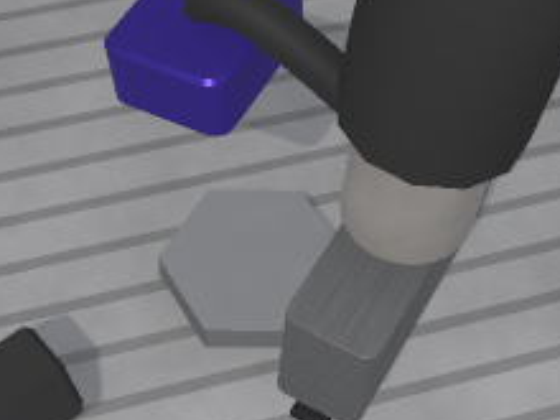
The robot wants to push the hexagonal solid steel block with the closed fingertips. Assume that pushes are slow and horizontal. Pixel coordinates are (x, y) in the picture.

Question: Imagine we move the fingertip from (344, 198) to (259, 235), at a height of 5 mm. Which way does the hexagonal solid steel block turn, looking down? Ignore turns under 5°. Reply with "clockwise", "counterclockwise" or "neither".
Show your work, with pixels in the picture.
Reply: In the picture, it goes mostly left.
The center of mass is at (253, 267).
The push's line passes above the center of mass.
Pushing left, above the center of mass, turns it counterclockwise.
Answer: counterclockwise
